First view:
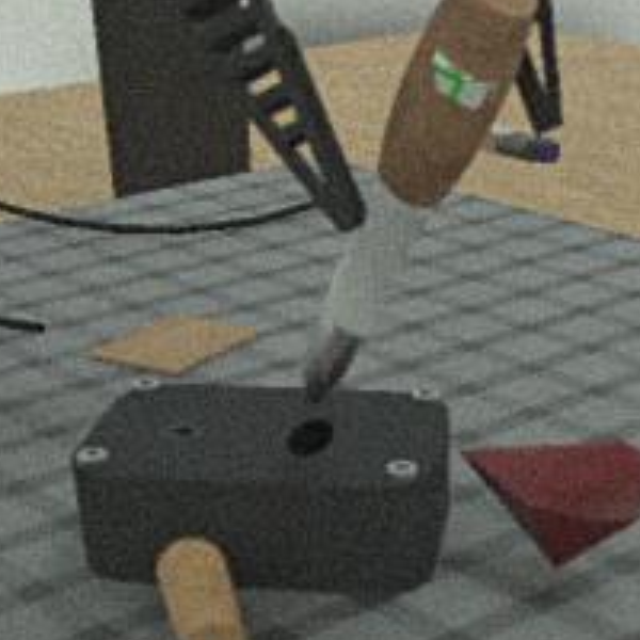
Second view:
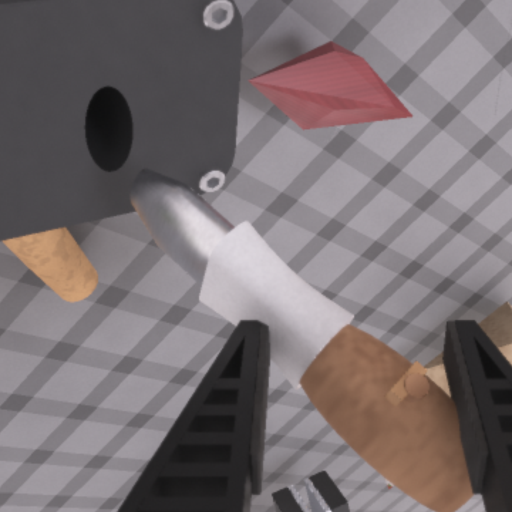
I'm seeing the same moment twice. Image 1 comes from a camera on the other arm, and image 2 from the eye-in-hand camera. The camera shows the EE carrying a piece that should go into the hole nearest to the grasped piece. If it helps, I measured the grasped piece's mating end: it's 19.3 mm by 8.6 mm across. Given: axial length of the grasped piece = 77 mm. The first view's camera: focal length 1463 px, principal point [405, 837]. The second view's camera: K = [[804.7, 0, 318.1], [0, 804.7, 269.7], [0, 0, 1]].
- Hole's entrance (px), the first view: [310, 437]
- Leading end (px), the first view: [314, 386]
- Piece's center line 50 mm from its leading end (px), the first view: [425, 149]
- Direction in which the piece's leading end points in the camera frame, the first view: [-0.40, 0.54, 0.74]
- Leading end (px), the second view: [140, 187]
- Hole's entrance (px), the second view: [109, 131]
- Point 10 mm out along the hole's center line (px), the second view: [125, 165]
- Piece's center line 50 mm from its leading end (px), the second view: [347, 375]
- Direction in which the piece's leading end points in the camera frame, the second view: [-0.74, -0.65, 0.17]
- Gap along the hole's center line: 1.16 cm
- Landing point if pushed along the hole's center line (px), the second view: [121, 147]
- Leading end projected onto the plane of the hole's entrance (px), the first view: [317, 446]

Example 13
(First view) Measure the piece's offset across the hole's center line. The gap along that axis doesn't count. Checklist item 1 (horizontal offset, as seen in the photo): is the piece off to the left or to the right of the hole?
Right

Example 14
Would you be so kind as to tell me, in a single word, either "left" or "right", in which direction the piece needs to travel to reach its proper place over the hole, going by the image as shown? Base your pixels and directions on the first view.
left

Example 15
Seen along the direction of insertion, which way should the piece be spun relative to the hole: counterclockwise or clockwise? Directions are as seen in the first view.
It should be spun clockwise.

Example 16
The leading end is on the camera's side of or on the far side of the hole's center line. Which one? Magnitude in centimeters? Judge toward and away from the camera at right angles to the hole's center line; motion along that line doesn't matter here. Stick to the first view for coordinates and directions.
Camera's side, 0.47 cm

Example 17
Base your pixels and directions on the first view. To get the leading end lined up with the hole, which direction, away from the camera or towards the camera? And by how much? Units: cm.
Away, 0.47 cm

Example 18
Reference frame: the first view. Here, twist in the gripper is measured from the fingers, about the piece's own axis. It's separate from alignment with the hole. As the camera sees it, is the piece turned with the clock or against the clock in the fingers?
with

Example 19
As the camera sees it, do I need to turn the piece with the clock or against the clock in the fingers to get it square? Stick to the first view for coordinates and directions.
against

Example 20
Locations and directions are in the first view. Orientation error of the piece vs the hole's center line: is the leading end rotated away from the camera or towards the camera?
Away

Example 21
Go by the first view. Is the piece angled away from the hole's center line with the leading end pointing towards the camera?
No

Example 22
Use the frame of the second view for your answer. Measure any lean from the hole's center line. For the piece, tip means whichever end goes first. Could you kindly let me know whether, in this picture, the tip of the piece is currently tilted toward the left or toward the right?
The tip is tilted toward the left.
